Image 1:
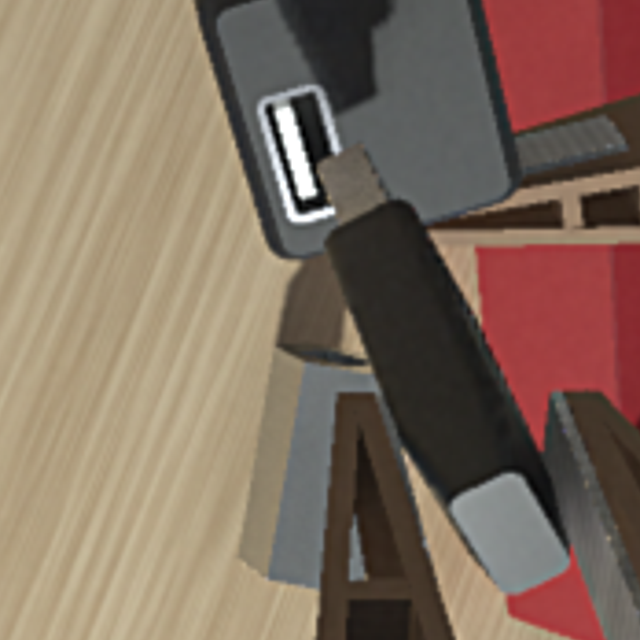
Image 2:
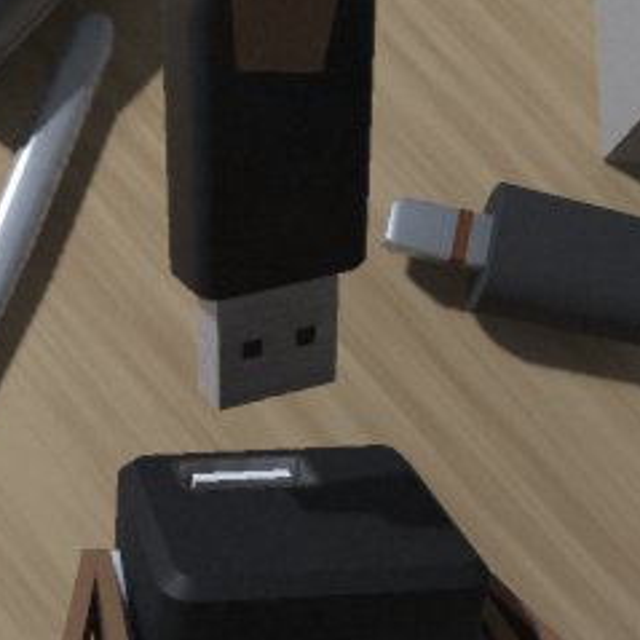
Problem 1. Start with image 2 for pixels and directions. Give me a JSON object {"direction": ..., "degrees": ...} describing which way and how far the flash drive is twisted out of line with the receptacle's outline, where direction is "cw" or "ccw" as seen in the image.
{"direction": "ccw", "degrees": 12}
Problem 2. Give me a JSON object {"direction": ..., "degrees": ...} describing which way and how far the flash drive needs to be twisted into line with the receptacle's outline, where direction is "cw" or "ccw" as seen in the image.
{"direction": "cw", "degrees": 12}
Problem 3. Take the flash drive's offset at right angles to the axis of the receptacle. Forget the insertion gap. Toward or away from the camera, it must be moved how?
Away from the camera
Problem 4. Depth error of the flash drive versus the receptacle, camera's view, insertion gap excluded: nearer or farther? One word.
nearer
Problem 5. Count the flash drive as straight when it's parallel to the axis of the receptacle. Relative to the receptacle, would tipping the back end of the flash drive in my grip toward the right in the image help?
Yes
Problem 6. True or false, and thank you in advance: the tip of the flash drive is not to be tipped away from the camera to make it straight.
True
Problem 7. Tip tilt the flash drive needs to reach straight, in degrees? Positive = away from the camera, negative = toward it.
-5°
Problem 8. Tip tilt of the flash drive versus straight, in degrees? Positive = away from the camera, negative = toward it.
+5°
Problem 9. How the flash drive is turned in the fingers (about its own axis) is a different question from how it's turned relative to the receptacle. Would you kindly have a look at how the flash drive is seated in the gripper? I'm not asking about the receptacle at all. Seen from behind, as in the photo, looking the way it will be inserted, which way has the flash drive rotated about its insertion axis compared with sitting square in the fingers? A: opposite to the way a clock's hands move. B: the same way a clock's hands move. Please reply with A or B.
A
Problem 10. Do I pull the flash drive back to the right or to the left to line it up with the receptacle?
left
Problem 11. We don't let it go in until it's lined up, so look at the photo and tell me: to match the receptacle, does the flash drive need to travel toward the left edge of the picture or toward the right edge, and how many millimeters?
Toward the left edge, 1.4 mm
